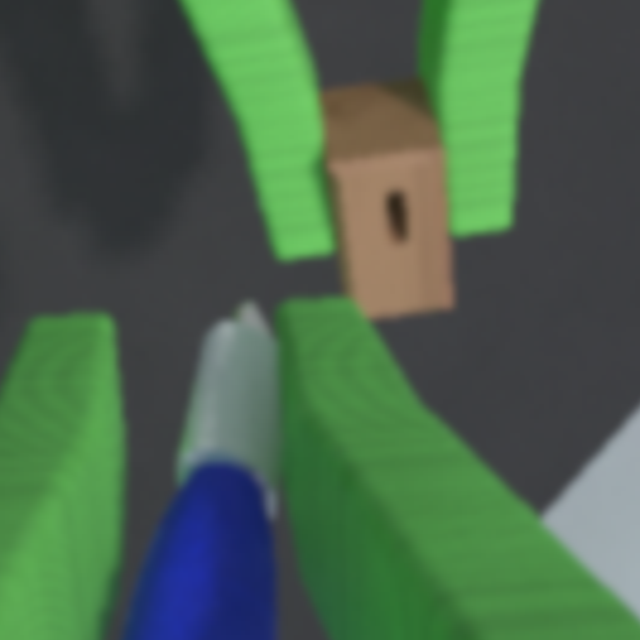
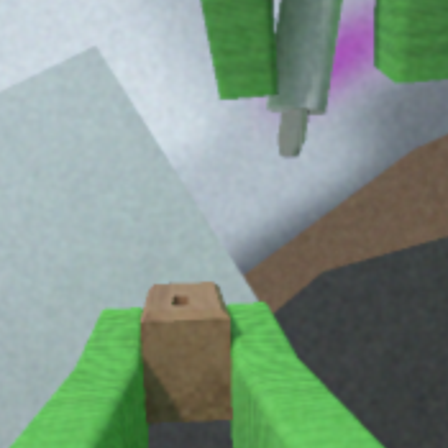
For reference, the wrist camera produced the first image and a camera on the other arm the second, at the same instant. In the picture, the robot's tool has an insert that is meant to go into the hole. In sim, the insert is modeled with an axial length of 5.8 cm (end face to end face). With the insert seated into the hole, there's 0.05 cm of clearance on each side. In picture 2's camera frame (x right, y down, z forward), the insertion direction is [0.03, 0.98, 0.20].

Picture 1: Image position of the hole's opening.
(397, 217)
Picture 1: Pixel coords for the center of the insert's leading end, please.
(256, 318)
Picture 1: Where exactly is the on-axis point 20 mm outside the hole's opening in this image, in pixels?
(420, 325)
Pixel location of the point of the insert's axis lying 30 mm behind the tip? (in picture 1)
(215, 555)
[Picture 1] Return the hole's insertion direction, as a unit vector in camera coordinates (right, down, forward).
[-0.02, -0.64, 0.76]
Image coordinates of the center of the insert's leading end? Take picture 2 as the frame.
(288, 156)
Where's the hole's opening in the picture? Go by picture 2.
(180, 300)
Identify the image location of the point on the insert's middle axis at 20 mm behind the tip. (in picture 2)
(308, 17)
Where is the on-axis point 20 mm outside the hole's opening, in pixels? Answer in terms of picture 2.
(175, 179)
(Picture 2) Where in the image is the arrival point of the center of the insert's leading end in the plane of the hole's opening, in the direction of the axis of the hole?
(289, 305)
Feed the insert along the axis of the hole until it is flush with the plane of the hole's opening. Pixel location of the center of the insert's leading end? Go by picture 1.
(249, 192)
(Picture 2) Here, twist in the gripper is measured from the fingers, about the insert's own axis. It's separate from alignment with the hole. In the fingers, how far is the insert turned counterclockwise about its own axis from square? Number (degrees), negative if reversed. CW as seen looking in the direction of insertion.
24
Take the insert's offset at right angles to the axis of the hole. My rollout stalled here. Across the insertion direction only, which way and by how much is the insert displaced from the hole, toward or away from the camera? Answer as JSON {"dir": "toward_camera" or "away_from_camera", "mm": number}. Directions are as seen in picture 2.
{"dir": "toward_camera", "mm": 5.4}
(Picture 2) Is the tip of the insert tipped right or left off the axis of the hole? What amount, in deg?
left, 9°
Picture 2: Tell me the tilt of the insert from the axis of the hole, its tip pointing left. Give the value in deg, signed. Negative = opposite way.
9
